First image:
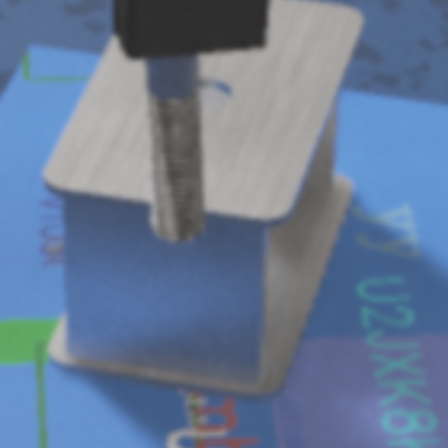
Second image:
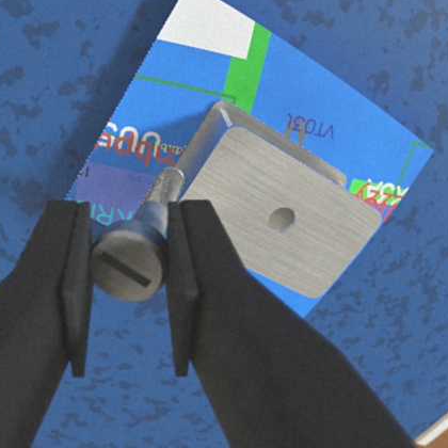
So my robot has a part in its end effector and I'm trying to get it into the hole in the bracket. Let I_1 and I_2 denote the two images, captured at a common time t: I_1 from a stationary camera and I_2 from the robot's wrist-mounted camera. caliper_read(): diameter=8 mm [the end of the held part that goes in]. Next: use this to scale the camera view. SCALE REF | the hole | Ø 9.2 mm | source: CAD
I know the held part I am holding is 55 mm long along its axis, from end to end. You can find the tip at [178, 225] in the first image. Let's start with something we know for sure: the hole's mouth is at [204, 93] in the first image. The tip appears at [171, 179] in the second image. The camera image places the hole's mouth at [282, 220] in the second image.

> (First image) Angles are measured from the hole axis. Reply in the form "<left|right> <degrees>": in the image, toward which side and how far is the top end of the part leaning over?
left 2

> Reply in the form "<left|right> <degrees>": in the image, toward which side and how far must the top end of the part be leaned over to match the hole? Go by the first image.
right 2

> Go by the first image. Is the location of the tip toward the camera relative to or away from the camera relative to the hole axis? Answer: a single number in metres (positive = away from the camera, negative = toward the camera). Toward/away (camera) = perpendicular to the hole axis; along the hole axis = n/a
-0.038

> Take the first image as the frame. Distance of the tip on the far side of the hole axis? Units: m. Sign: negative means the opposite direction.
-0.038

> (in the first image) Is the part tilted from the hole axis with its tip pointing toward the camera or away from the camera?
away

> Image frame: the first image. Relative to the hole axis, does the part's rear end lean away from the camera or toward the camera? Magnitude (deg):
10° toward
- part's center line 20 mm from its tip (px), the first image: [174, 128]
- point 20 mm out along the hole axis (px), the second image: [298, 253]
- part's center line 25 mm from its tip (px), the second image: [155, 210]
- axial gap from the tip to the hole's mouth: 0.001 m
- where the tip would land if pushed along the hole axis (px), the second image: [171, 178]
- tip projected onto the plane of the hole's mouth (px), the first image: [178, 230]

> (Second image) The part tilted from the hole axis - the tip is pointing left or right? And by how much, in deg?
7° right

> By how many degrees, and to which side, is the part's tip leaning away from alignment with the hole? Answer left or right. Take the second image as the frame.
7 degrees, right
